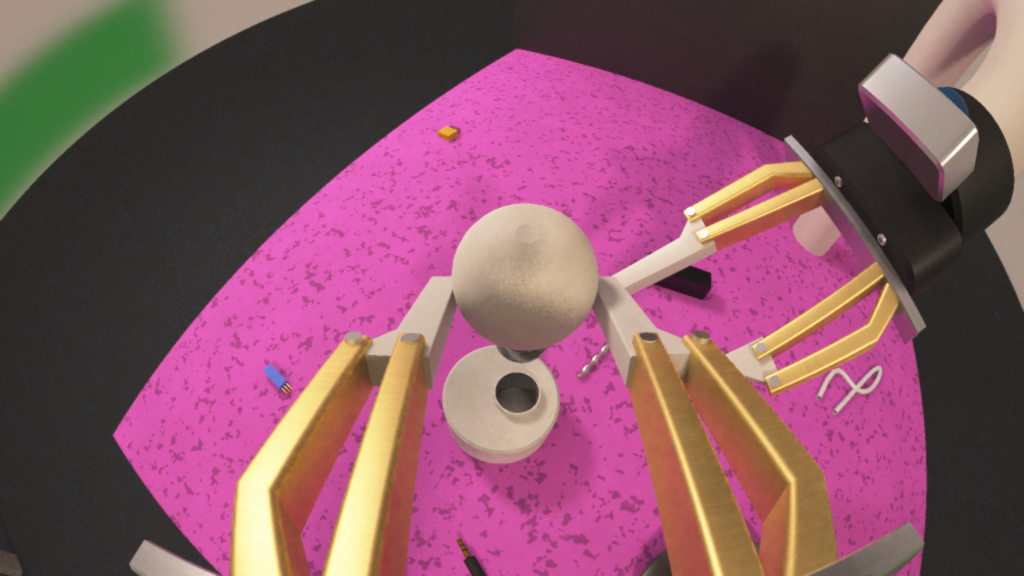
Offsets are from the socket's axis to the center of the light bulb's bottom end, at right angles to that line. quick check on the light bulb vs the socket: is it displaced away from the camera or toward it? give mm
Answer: away from the camera, 1.3 mm

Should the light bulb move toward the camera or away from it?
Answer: toward

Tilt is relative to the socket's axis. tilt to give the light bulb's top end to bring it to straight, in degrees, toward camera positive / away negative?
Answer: -8°

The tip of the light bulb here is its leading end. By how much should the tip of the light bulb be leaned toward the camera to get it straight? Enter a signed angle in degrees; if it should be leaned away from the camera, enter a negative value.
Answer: 8°

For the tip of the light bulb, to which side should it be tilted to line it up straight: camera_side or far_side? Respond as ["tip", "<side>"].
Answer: ["tip", "camera_side"]

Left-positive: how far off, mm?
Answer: 3.6 mm

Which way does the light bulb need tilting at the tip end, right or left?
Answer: Left

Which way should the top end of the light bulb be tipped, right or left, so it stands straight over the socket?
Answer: It should be tipped right.

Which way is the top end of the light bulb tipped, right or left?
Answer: It's tipped left.
